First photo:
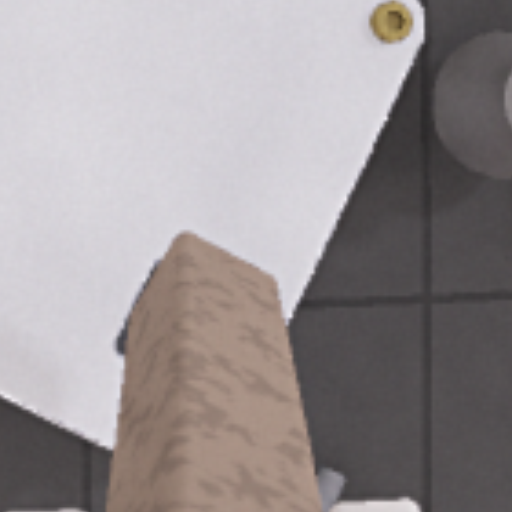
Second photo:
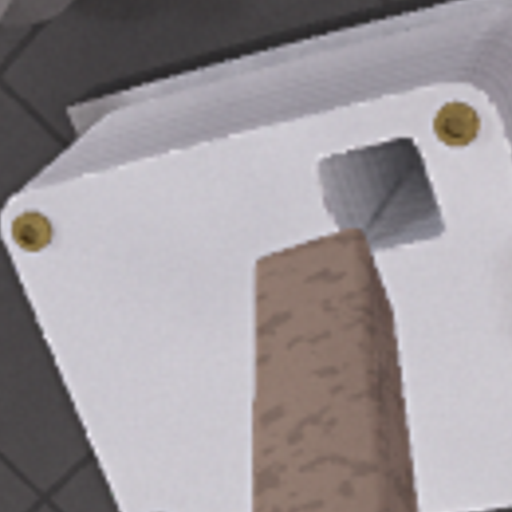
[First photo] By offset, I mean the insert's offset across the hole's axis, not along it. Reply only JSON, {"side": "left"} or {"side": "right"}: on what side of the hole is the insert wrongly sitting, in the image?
{"side": "left"}
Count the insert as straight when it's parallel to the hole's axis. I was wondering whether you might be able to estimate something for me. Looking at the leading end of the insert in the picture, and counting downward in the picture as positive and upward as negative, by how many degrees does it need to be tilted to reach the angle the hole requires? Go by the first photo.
+11°
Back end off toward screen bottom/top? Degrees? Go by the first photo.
Toward screen bottom, 11°
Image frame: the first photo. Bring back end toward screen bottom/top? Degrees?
Toward screen top, 11°
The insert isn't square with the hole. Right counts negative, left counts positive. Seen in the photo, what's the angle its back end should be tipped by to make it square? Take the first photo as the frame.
-13°
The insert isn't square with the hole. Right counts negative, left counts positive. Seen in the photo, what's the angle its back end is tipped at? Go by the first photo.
13°
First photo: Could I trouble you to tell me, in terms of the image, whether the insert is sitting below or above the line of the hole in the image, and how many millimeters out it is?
Above, 4.9 mm
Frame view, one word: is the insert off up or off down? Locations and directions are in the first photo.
up
